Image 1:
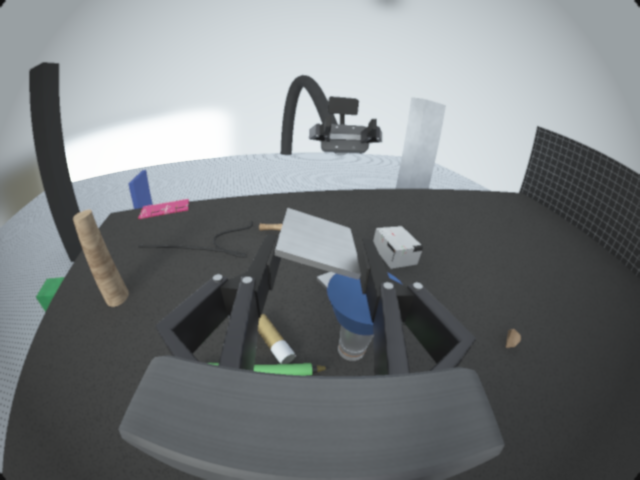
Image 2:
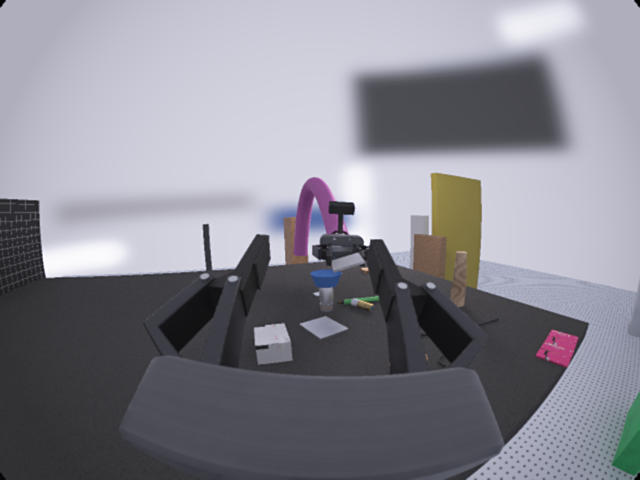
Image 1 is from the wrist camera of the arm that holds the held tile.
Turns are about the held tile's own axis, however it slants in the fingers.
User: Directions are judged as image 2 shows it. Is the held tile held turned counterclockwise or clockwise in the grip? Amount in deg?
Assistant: Counterclockwise, 18.0 deg
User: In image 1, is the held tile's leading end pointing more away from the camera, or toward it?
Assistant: Away
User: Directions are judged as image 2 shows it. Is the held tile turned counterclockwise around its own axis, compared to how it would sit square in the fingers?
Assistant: Yes
